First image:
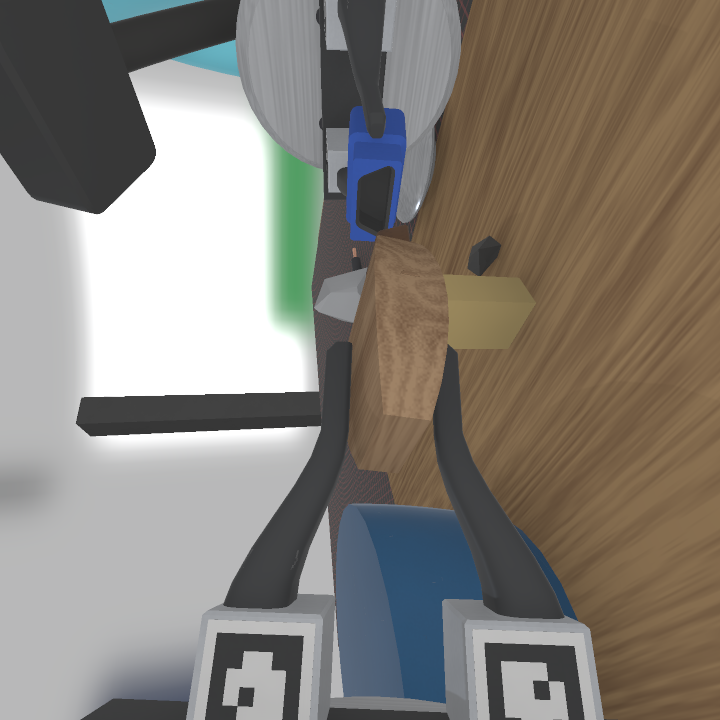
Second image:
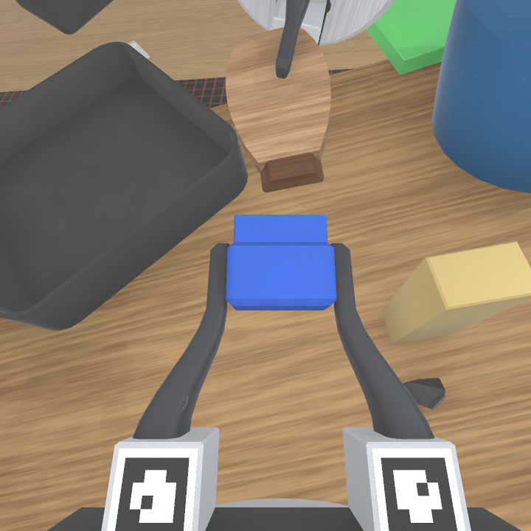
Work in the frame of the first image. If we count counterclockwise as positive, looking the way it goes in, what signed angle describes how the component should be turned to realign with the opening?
8.8°
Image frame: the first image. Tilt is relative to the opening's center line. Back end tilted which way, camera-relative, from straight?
Toward the camera.
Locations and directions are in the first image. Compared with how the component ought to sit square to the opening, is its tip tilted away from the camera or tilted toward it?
Away from the camera
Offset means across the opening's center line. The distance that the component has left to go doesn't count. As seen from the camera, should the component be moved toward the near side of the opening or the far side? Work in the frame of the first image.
near
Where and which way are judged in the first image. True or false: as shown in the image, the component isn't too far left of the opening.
True
